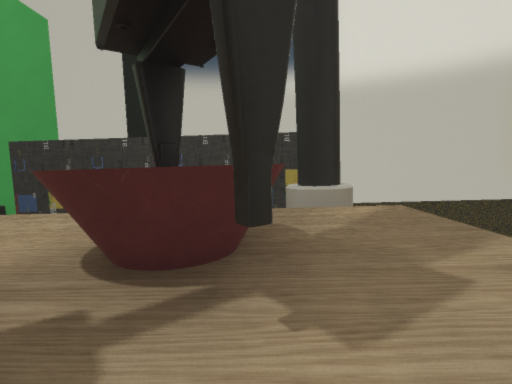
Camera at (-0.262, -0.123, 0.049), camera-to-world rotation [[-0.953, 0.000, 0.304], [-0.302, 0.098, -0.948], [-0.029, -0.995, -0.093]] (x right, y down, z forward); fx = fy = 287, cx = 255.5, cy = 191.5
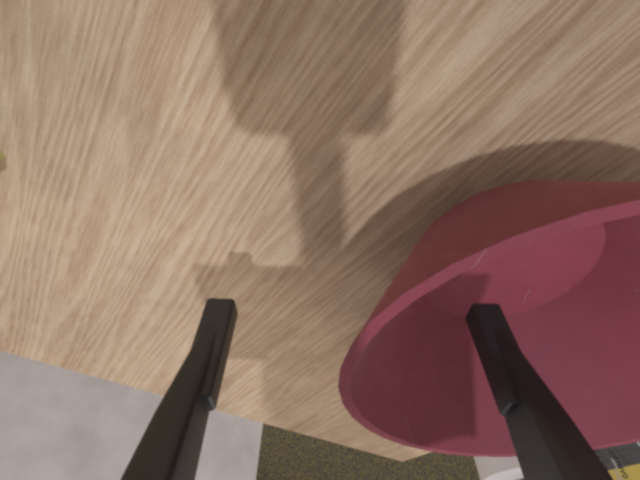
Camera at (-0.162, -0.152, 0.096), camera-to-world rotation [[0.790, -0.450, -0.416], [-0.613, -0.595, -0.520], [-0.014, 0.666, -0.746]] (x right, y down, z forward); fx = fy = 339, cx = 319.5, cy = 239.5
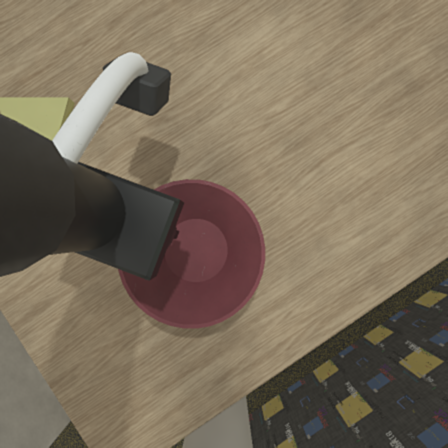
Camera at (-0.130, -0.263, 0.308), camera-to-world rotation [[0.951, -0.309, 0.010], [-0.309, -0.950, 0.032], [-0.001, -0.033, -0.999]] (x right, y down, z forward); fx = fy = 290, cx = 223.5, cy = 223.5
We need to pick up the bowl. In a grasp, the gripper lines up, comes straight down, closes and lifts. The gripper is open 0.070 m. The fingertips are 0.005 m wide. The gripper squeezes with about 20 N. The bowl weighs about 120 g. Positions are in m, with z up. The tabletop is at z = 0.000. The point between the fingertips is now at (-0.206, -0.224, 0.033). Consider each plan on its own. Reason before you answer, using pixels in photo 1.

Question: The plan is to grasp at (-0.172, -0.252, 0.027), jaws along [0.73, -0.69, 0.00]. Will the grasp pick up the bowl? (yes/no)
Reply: Open fingertips: (155, 203) and (185, 220)
Their height above the table: 0.027 m
Way in: a finger hits the bowl at (178, 167).
Answer: no

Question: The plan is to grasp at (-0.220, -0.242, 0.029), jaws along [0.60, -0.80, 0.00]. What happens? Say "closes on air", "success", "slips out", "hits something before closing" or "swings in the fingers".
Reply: Open fingertips: (229, 202) and (280, 225)
Their height above the table: 0.029 m
Way in: clear.
The fingers overlap it by 0.020 m from their tips.
Width at the pads: 0.021 m
Once gripped, the pads press on it about 30° from head-on.
Weight: about 120 g
Center of mass: (175, 213), 0.058 m horizontally from the middle of where it's gripped
That's more twist than the pads can resist.
Answer: swings in the fingers
